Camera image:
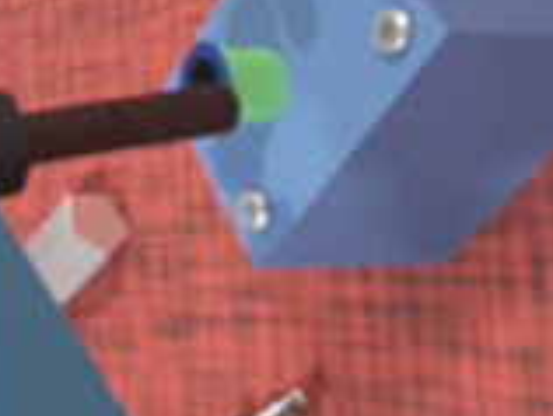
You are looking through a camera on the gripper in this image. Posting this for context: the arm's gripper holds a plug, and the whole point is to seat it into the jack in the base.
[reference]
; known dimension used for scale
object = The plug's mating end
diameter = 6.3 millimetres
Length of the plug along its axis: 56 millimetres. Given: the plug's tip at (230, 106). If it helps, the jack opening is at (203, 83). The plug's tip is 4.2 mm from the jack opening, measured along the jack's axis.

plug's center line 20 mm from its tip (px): (83, 130)
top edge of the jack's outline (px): (203, 56)
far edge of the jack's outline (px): (187, 83)
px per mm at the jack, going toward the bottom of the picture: 7.7
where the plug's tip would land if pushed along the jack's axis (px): (259, 107)
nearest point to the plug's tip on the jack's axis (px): (175, 82)

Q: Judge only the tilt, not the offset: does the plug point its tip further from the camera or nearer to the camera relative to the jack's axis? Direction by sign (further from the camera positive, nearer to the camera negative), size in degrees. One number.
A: -2

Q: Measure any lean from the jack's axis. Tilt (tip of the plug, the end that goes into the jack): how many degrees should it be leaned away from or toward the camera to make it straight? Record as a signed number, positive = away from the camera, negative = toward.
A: 2°

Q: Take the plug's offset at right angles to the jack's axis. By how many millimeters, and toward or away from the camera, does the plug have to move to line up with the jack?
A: 11.4 mm away from the camera.

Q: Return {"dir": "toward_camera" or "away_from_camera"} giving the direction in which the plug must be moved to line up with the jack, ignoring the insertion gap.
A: {"dir": "away_from_camera"}

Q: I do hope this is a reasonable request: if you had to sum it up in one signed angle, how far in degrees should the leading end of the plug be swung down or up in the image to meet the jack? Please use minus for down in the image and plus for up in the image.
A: -9°
